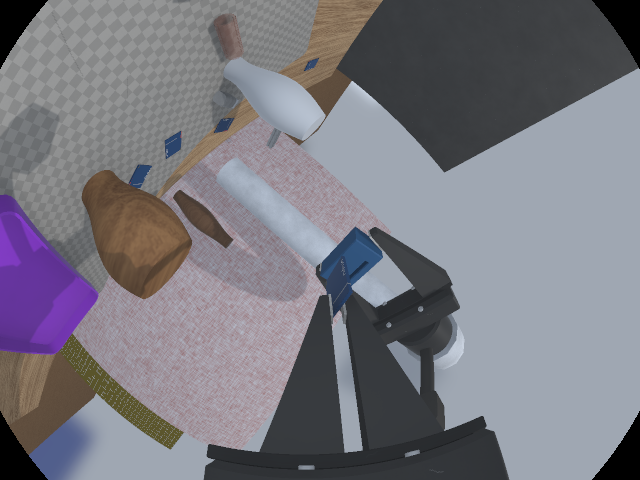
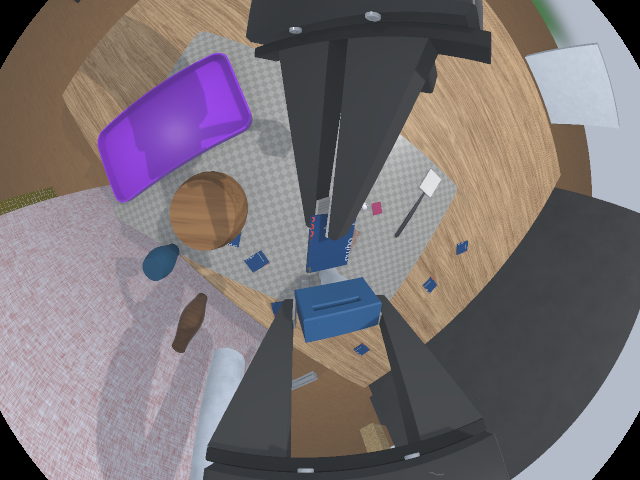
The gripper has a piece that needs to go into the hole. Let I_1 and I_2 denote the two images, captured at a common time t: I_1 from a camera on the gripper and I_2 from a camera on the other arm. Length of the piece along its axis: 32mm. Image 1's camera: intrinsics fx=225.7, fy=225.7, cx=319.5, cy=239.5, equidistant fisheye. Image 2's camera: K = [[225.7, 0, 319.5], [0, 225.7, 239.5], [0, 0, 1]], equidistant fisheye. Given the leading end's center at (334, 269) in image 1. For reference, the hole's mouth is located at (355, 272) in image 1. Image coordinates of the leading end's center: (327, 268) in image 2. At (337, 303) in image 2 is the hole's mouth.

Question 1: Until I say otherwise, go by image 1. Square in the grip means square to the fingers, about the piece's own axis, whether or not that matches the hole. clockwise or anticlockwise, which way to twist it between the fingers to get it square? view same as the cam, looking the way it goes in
anticlockwise
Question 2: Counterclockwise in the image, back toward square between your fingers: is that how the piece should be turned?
Yes
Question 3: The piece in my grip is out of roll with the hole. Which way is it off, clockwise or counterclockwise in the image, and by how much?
Counterclockwise, by 10.5°.
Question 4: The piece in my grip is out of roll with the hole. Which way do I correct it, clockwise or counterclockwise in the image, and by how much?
Clockwise, by 10.5°.
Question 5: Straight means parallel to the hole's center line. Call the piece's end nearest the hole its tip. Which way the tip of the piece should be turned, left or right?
It should be turned to the right.
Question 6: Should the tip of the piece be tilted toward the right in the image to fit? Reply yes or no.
yes
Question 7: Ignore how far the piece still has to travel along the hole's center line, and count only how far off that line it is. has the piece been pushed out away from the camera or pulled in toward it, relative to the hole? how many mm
pulled in toward the camera, 11 mm
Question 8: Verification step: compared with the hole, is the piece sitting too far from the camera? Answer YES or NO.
NO
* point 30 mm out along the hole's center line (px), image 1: (356, 304)
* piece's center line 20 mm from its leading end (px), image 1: (337, 291)
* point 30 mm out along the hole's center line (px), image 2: (338, 251)
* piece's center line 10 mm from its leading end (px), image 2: (329, 252)
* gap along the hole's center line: 10 mm
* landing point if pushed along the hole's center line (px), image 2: (327, 282)
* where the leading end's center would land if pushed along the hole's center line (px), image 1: (335, 260)
